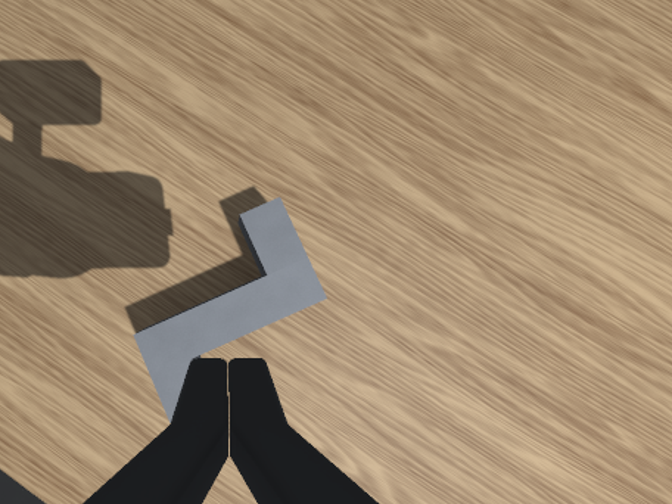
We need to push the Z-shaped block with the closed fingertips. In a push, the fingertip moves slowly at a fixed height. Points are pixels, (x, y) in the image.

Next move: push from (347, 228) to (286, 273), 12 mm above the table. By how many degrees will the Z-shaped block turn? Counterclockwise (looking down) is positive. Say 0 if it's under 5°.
0
